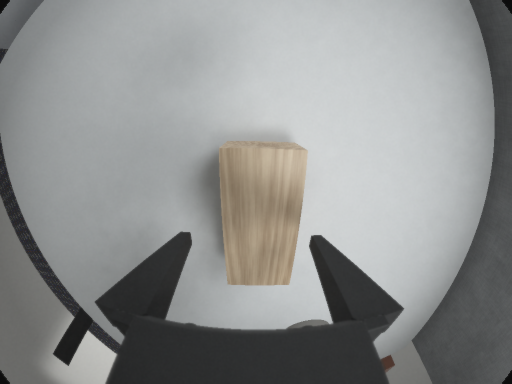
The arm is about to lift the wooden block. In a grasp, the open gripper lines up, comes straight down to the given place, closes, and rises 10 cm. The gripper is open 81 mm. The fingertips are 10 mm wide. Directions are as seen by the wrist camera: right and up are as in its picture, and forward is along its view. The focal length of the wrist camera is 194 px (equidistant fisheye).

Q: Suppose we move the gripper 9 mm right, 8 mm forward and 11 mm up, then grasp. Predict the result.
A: The fingers miss it, and close on air.
